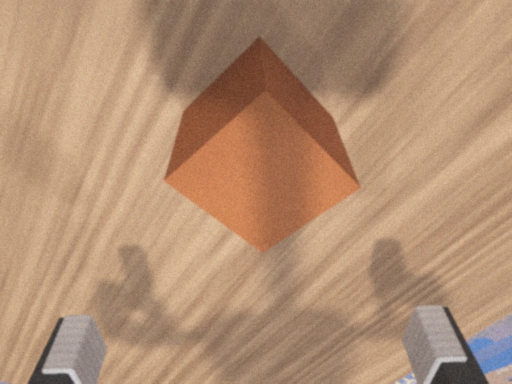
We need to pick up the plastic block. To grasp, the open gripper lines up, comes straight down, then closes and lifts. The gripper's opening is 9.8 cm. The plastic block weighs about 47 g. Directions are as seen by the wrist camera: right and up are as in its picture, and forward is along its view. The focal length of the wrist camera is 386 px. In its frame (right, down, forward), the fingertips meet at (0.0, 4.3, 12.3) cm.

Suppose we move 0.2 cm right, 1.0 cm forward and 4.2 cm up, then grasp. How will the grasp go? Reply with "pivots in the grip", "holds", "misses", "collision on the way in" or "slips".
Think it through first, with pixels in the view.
Open fingertips: (117, 200) and (400, 193)
Their height above the table: 1.6 cm
Way in: clear.
The fingers overlap it by 2.5 cm from their tips.
They meet a corner or a slope.
That's too steep for friction to hold.
Answer: slips

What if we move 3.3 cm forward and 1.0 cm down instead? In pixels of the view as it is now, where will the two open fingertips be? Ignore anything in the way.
(133, 328) and (375, 321)

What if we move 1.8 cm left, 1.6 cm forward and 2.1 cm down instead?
(68, 375) and (340, 367)
